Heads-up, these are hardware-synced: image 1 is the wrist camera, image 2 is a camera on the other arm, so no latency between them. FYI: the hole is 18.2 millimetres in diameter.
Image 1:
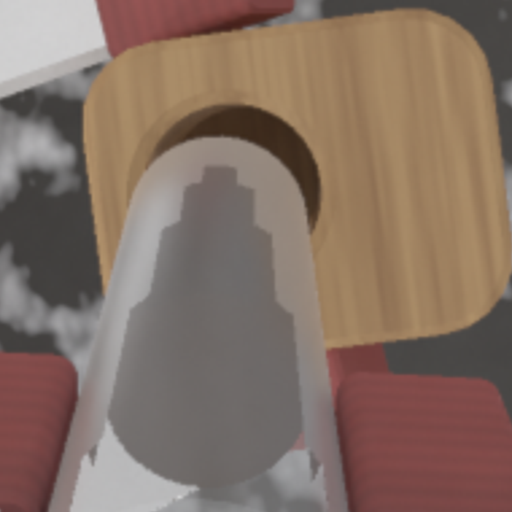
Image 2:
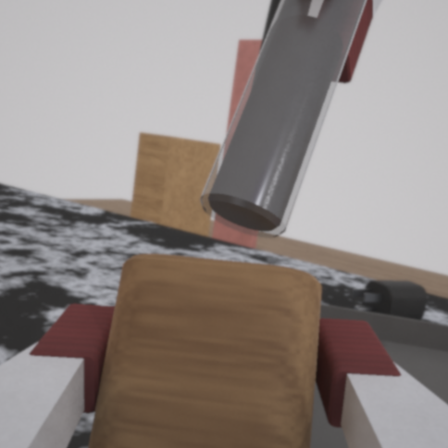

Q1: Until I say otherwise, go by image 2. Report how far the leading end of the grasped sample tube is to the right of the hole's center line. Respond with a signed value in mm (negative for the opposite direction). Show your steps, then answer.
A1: Leading end at (240, 220), hole at (223, 277)
Gap along the axis ≈ 10.6 mm
Pushed straight in, it lands at (233, 277)
Its miss has a component of 9.9 px to the right
Scale that way ≈ 5.72 px/mm
Offset = 9.9 / 5.72 = 1.7 mm
Answer: 1.7
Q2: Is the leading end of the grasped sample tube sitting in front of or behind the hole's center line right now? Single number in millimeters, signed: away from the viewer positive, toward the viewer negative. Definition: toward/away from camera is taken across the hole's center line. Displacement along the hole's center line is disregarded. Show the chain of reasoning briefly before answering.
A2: Leading end at (240, 220), hole at (223, 277)
Gap along the axis ≈ 10.6 mm
Pushed straight in, it lands at (233, 277)
Its miss has a component of 1.4 px toward the viewer
Scale that way ≈ 1.2 px/mm
Offset = 1.4 / 1.2 = 1.2 mm
Answer: -1.2
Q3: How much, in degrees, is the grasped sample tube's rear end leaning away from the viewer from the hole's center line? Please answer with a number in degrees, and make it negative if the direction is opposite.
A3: -1
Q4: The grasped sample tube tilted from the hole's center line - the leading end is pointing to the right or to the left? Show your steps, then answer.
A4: Leading end at (240, 220)
30 mm back along its center line: (292, 82)
If it were straight, that would be at (258, 76)
The difference has a component of 34.9 px to the right
At about 5.1 px/mm, that's 34.9 / 5.1 = 6.8 mm
Its rear end leans asin(6.8 / 30) = 13° that way, so its leading end points to the left
Answer: Left
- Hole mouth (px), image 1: (231, 193)
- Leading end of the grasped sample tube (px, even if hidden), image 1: (217, 220)
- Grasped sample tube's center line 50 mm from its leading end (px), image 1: (203, 455)
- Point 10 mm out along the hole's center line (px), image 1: (225, 198)
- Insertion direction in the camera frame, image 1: [0.03, -0.02, 1.00]
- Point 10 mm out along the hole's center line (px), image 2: (230, 224)
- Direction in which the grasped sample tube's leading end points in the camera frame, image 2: [-0.35, 0.90, -0.27]
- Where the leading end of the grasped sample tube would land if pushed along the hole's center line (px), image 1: (224, 213)
